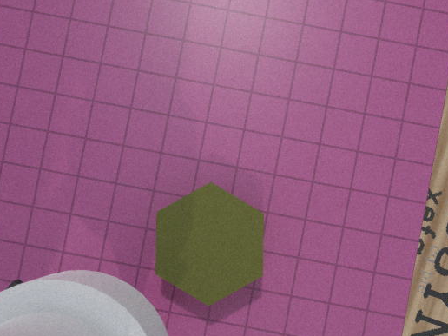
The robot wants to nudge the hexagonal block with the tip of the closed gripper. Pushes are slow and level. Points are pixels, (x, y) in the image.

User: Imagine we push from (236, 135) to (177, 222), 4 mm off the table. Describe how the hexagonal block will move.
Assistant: It slides, and turns counterclockwise by about 35° (seen from above).
